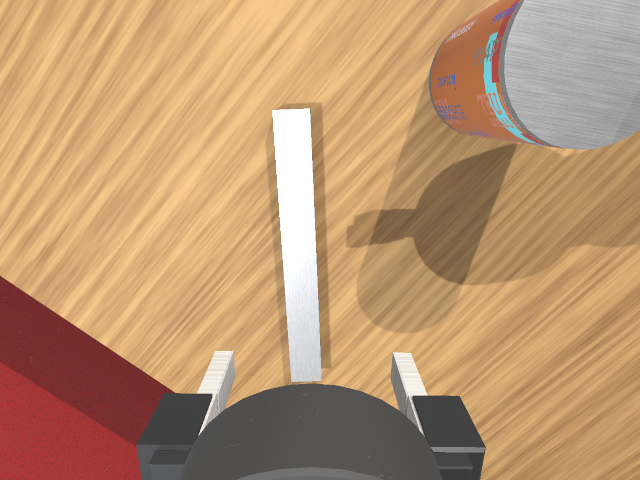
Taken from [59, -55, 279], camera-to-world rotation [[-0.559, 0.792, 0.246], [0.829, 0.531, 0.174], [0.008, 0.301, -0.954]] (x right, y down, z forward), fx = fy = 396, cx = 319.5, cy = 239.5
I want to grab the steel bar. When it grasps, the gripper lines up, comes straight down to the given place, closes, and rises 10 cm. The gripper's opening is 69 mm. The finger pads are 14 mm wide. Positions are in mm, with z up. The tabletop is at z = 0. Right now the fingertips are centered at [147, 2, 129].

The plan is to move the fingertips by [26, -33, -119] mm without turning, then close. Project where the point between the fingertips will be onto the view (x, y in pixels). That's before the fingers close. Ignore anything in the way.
[256, 270]

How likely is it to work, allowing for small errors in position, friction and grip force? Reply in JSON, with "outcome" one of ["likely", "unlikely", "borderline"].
{"outcome": "unlikely"}
